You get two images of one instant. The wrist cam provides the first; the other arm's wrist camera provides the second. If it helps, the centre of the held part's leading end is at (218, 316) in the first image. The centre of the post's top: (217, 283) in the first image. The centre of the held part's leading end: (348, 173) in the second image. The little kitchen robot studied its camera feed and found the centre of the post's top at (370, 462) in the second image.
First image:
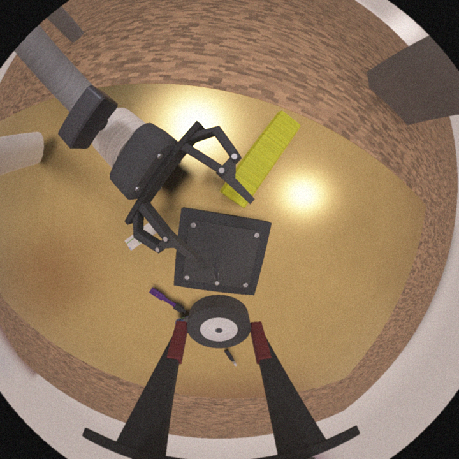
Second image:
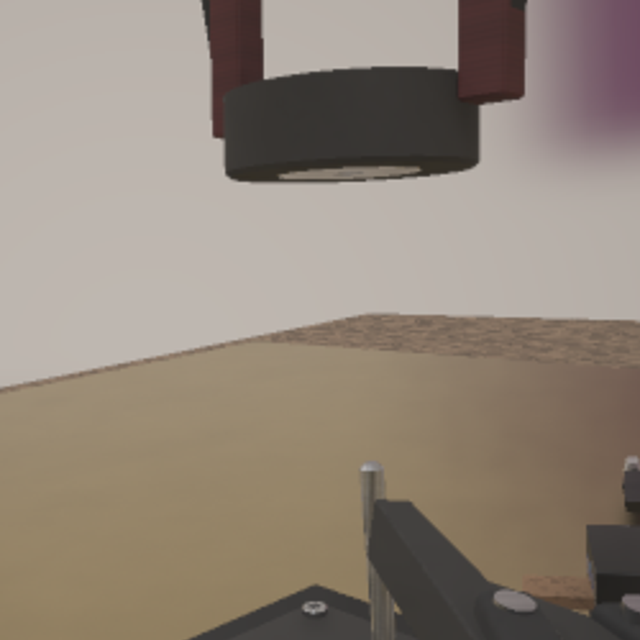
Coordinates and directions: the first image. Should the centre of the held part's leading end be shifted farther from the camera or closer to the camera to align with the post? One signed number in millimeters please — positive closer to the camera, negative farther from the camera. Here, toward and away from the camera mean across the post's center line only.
0
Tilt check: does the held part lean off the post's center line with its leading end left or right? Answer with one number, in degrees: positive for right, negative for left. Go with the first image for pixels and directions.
+2
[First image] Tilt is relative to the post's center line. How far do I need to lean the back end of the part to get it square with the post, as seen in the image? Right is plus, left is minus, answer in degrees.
2°
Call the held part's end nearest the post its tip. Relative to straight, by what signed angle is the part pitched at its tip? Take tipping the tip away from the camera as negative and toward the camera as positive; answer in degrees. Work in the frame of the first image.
+5°
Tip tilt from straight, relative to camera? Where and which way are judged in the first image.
5° toward the camera.
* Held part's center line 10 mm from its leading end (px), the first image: (218, 326)
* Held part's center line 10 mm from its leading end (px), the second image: (348, 114)
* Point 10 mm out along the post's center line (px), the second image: (366, 409)
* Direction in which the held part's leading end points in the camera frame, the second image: [0.03, 0.99, 0.13]
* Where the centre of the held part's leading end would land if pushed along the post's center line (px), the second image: (370, 462)
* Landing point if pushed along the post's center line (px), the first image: (217, 283)
